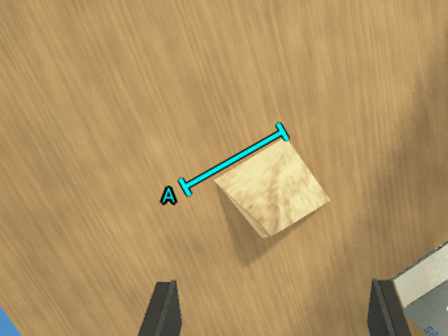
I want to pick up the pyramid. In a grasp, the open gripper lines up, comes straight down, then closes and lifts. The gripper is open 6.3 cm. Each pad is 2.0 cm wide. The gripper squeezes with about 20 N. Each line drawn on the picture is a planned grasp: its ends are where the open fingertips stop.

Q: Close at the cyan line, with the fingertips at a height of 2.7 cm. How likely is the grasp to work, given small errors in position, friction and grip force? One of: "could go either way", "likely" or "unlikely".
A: unlikely
